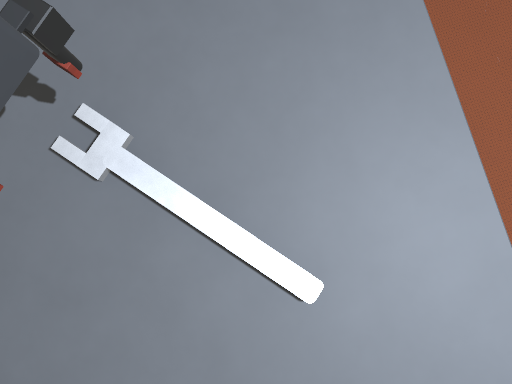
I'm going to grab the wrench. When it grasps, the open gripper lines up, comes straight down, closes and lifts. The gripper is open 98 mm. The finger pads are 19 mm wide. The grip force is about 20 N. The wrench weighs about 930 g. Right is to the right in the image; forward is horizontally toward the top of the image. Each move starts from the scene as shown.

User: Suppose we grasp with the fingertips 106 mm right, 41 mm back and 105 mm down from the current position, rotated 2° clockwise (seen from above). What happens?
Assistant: It's held firmly, and lifts cleanly.

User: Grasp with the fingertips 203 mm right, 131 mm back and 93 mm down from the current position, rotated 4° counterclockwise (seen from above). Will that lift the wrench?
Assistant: No
